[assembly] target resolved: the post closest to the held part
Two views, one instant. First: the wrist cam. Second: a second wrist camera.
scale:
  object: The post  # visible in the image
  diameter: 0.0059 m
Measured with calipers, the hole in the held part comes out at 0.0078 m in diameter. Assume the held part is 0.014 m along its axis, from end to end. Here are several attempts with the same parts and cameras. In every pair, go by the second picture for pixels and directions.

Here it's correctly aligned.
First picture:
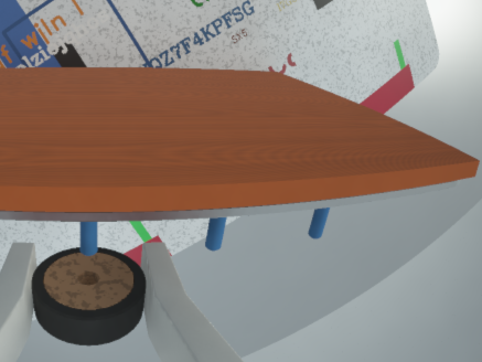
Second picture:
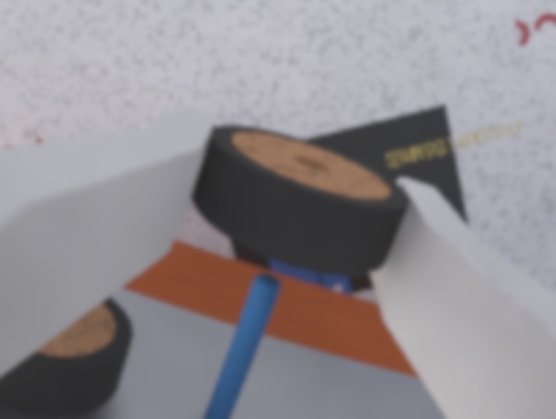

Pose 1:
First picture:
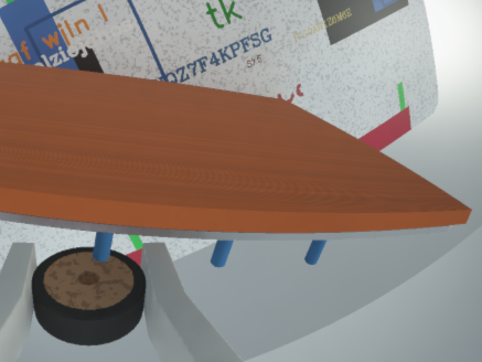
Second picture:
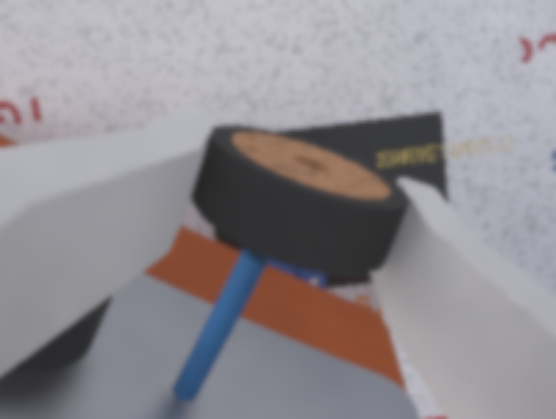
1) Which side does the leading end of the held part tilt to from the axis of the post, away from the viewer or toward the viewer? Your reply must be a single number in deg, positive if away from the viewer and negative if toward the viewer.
1
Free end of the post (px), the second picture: (256, 253)
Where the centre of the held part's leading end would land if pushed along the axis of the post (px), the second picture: (270, 262)
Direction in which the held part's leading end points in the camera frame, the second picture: [-0.32, 0.93, 0.15]

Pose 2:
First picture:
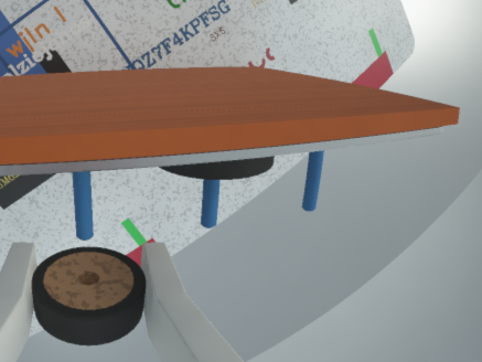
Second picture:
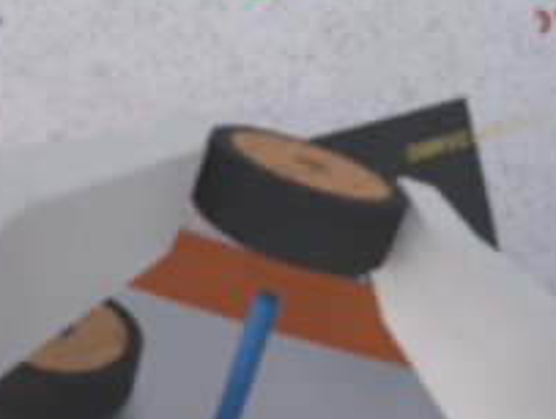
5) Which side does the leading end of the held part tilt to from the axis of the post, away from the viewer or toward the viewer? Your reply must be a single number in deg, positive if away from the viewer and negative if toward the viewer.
-5
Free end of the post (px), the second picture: (268, 295)
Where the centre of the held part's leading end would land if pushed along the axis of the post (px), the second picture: (265, 296)
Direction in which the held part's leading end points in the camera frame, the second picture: [-0.32, 0.93, 0.15]

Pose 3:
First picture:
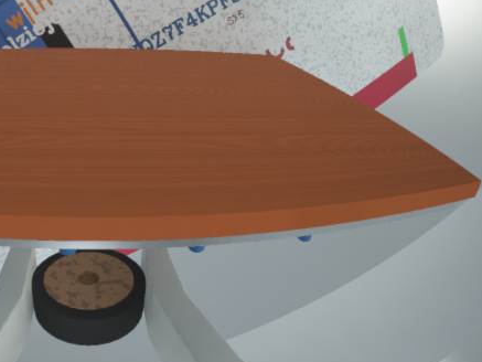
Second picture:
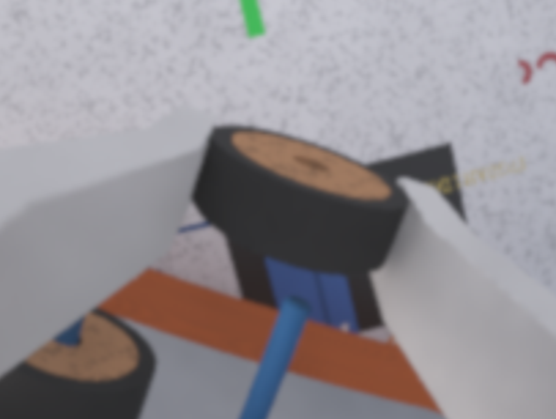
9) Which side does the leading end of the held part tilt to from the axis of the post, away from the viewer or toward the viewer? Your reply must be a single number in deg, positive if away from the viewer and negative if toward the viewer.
5
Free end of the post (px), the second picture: (299, 300)
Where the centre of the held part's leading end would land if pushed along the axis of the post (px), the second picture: (266, 288)
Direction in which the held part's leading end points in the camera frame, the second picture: [-0.32, 0.93, 0.15]
